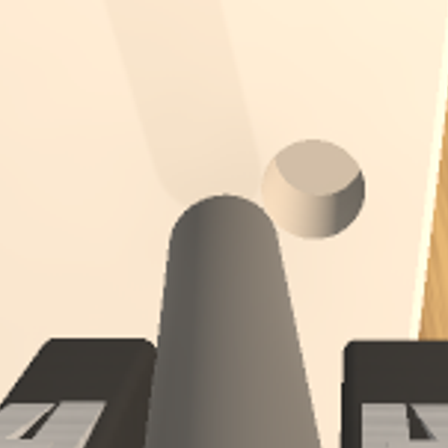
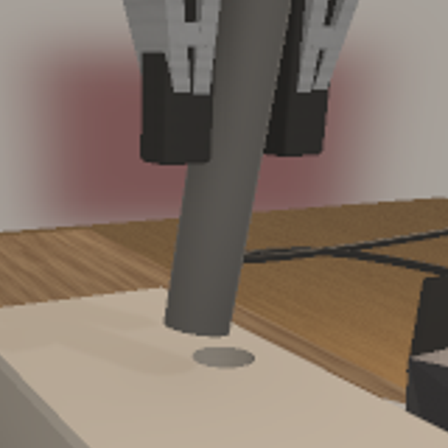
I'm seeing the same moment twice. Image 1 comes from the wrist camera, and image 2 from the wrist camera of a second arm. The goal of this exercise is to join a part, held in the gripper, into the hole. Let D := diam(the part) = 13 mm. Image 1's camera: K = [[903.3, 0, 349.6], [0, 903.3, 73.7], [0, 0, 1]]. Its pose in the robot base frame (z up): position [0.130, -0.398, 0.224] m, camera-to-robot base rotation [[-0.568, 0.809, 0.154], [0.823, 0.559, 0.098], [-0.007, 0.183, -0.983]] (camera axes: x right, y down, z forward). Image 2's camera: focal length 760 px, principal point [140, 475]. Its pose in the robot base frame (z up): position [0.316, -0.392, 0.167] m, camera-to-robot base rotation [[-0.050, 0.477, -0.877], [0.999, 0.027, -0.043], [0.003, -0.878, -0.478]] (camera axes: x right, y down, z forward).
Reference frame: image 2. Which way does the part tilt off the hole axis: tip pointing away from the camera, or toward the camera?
toward
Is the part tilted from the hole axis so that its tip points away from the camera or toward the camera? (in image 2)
toward
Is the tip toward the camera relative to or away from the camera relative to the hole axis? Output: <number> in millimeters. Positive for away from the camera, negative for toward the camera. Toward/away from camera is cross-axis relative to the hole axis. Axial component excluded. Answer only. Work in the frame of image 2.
-10
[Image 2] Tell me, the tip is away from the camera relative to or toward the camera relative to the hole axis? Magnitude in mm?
10 mm toward
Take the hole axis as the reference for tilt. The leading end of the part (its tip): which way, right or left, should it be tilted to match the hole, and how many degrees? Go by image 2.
Right, 7°
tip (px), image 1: [224, 246]
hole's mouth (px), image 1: [313, 189]
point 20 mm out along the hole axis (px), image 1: [304, 247]
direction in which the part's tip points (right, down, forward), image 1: [-0.15, -0.18, 0.97]
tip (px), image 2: [196, 327]
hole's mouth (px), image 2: [223, 356]
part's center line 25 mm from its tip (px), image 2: [219, 192]
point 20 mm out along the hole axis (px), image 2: [228, 260]
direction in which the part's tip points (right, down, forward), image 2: [-0.14, 0.91, 0.40]
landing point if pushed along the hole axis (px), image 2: [194, 372]
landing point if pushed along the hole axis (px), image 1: [234, 220]
